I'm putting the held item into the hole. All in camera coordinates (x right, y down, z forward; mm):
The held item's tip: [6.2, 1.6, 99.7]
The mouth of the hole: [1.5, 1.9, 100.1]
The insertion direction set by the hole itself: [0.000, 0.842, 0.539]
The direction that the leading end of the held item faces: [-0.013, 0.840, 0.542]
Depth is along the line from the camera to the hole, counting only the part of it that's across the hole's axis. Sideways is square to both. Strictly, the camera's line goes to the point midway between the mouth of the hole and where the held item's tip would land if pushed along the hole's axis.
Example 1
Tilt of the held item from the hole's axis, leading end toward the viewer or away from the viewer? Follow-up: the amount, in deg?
0°
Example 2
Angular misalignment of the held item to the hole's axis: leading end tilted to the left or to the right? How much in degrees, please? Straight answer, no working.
Left, 1°
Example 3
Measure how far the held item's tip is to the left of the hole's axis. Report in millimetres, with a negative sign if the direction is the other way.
-5
